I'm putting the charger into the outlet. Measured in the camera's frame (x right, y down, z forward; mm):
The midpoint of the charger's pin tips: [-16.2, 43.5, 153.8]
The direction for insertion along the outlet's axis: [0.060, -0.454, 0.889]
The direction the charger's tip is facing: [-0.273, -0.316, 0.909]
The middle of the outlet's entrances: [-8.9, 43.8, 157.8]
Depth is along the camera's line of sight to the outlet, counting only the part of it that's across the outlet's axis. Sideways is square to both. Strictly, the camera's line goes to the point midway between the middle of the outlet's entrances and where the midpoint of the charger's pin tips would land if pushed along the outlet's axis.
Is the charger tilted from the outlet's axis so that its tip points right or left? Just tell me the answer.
left
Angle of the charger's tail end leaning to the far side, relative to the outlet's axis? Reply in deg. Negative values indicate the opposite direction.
-11
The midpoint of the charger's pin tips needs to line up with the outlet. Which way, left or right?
right
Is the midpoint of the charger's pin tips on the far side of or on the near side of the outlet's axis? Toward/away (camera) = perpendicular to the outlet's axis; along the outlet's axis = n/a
near side
